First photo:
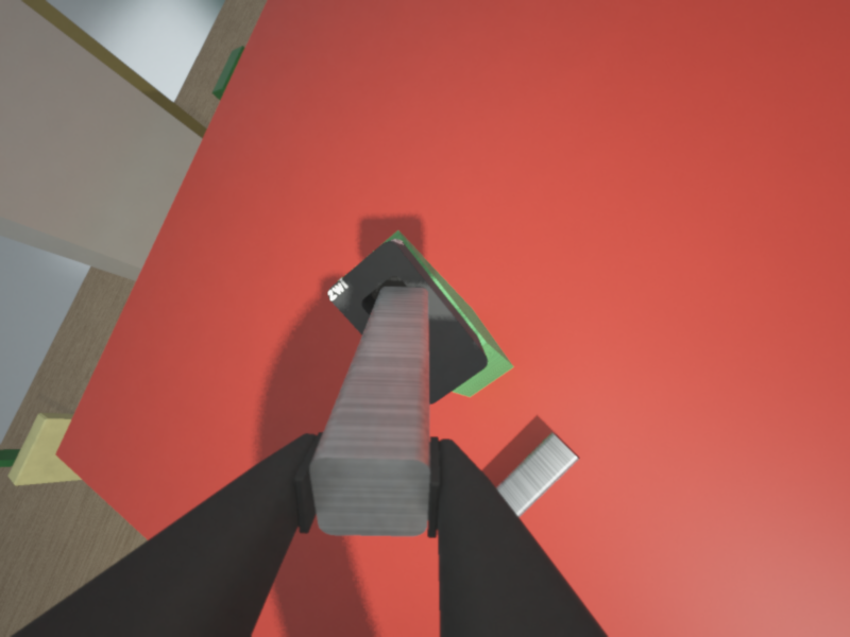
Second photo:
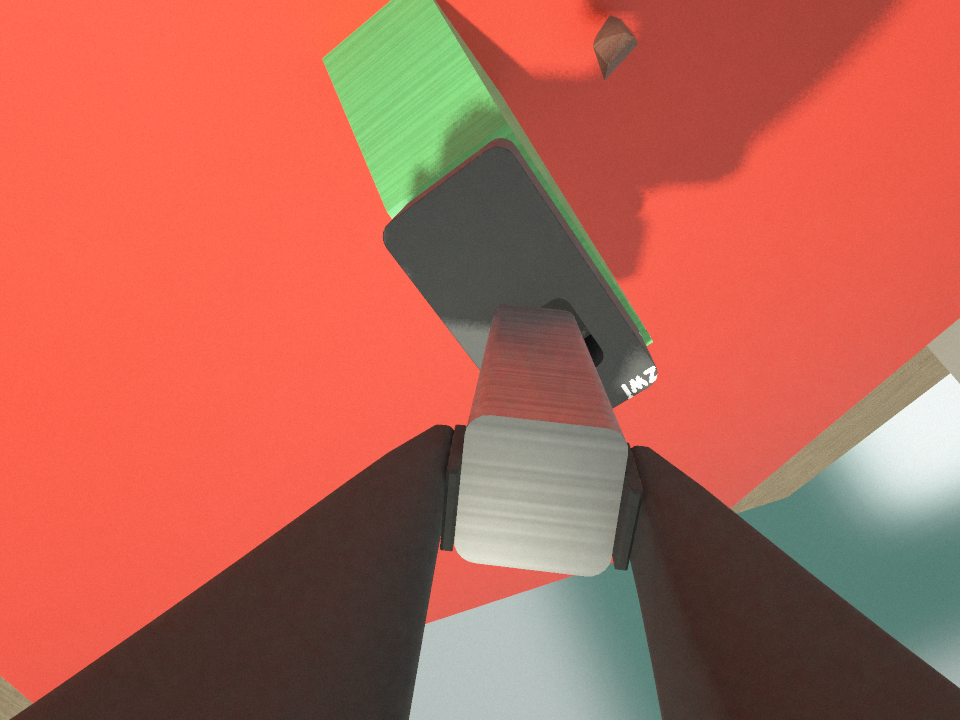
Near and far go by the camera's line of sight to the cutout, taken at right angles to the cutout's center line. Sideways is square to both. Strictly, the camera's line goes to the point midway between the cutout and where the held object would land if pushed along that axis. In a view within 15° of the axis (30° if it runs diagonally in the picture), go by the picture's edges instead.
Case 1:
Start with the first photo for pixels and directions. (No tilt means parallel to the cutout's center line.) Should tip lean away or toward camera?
away
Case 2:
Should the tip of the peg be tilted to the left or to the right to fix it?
The tip should be tilted to the right.
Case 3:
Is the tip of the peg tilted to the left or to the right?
The tip is tilted to the left.
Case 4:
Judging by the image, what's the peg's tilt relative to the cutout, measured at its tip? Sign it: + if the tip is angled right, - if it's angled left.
-4°
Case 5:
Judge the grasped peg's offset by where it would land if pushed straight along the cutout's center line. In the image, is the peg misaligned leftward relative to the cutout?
No
